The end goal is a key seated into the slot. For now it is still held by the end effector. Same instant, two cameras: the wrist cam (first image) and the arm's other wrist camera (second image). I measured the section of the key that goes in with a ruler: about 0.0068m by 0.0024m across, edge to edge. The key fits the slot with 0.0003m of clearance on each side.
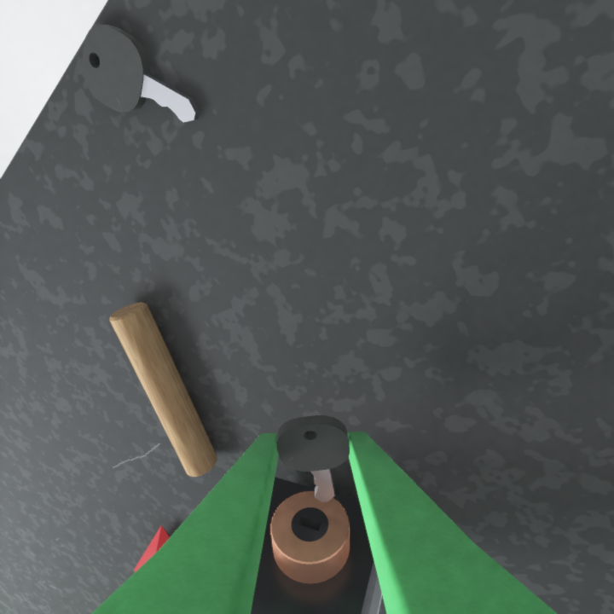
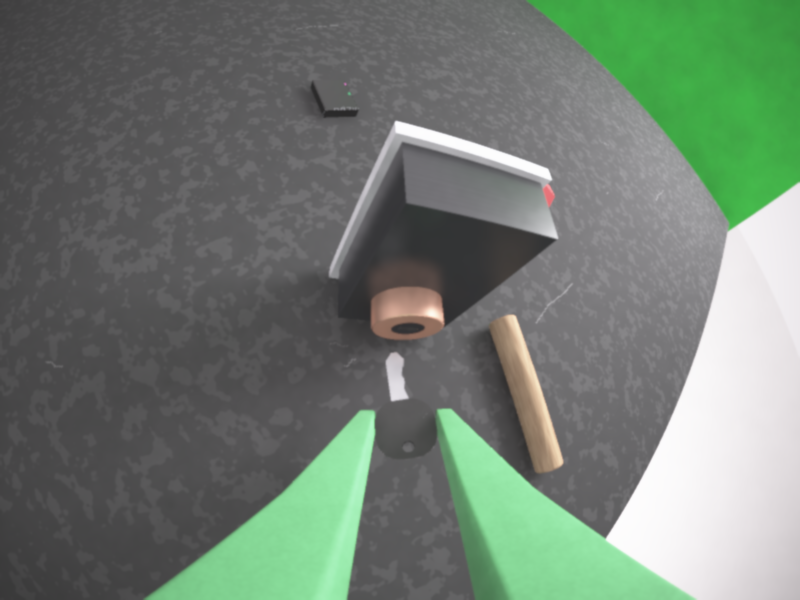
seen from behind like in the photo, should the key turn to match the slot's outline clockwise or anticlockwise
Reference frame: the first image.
clockwise
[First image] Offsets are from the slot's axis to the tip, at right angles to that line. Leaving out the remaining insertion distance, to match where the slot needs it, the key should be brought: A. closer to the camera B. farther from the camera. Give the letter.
A
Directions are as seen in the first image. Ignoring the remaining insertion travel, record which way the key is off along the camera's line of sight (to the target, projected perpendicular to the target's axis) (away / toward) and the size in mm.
Away, 3 mm
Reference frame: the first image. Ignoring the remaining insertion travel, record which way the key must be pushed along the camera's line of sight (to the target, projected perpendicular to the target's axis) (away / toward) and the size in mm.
Toward, 3 mm
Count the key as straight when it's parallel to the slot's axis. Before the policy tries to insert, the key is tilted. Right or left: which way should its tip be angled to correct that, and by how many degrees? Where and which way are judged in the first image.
Left, 6 degrees
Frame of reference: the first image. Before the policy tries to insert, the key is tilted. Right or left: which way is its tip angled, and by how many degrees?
Right, 6 degrees
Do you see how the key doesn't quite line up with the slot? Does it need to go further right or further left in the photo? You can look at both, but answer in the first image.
It needs to go further left.
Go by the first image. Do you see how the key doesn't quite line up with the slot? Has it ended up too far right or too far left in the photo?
It's ended up too far right.
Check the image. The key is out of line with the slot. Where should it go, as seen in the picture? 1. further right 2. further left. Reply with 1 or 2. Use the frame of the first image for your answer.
2
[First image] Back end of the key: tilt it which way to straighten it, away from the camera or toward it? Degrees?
Away from the camera, 7°
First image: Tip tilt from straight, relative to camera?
7° away from the camera.
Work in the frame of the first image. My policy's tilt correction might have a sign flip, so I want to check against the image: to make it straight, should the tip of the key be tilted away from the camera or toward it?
The tip should be tilted toward the camera.
